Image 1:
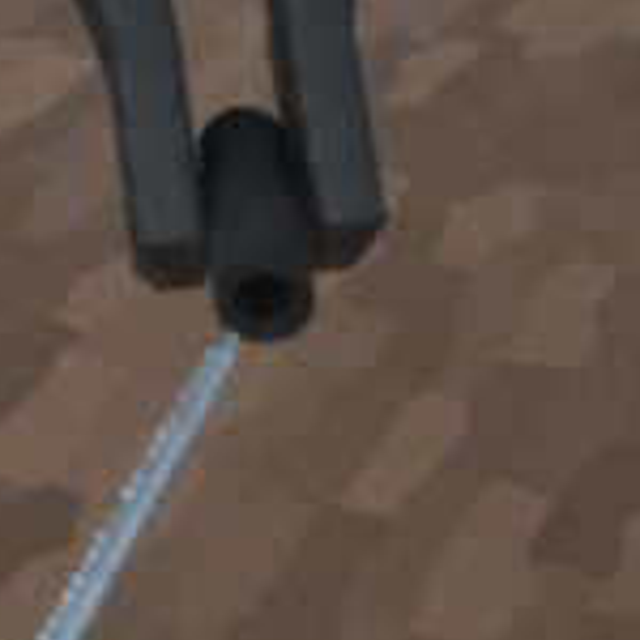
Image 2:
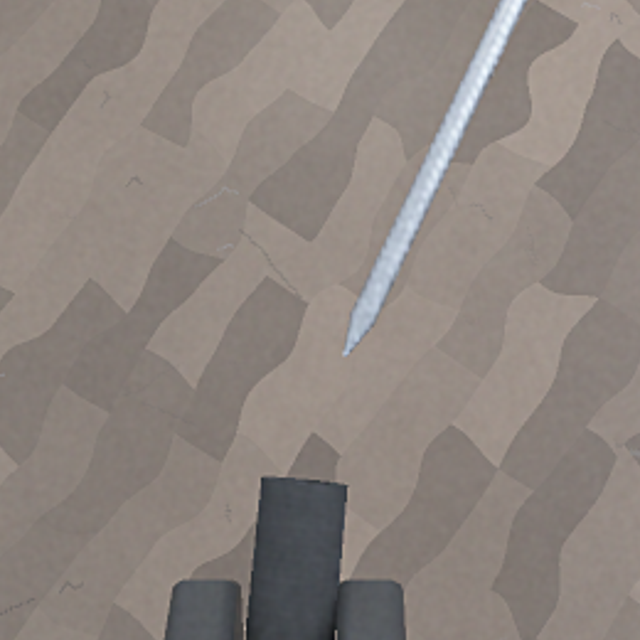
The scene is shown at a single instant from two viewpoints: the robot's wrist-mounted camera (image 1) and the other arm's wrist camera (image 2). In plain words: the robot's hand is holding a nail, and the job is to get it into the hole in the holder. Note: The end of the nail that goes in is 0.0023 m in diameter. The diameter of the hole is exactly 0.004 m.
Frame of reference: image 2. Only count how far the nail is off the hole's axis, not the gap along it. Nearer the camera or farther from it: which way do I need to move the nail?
Farther from it.

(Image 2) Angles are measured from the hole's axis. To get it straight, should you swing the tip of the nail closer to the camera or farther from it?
closer

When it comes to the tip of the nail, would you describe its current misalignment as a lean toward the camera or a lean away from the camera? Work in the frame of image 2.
Away

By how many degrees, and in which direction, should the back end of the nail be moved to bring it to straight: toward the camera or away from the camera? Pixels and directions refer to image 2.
2°, away from the camera

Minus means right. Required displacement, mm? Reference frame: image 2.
2 mm

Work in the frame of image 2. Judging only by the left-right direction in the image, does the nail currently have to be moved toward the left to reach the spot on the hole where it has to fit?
Yes

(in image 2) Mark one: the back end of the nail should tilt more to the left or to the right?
left

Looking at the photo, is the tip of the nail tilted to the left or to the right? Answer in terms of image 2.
To the left.
